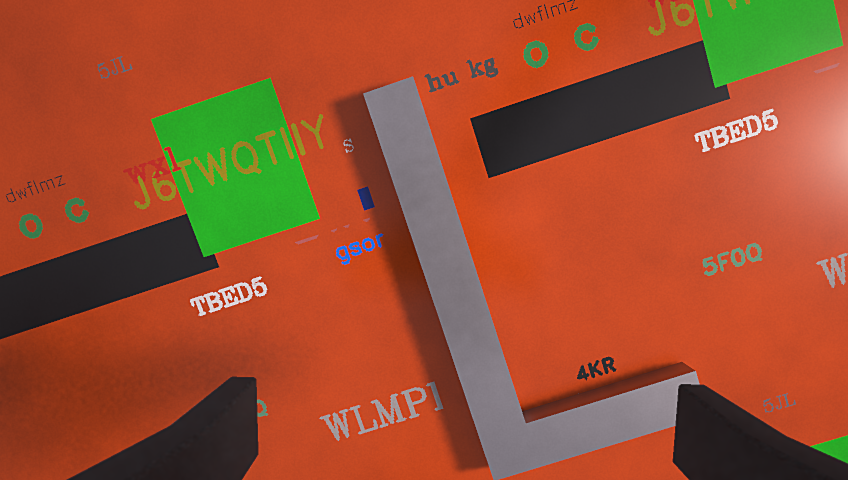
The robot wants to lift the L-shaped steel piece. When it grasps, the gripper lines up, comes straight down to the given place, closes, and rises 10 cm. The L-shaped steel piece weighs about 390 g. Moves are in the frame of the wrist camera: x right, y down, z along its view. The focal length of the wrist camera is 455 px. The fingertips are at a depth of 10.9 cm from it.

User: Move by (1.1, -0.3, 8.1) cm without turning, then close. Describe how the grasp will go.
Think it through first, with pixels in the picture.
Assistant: Open fingertips: (356, 334) and (595, 338)
Their height above the table: 0.6 cm
Way in: clear.
The fingers overlap it by 0.4 cm from their tips.
Width at the pads: 2.7 cm
Once gripped, the pads press on it head-on.
Weight: about 390 g
Center of mass: (503, 325), 1.4 cm horizontally from the middle of where it's gripped
The pads can hold that.
Answer: It's held firmly, and lifts cleanly.

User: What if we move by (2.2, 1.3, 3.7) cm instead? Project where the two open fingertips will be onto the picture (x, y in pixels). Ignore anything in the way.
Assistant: (366, 413) and (679, 418)

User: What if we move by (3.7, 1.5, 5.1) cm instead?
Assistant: (416, 403) and (701, 407)

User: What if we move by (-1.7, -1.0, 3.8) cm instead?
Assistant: (247, 340) and (557, 345)
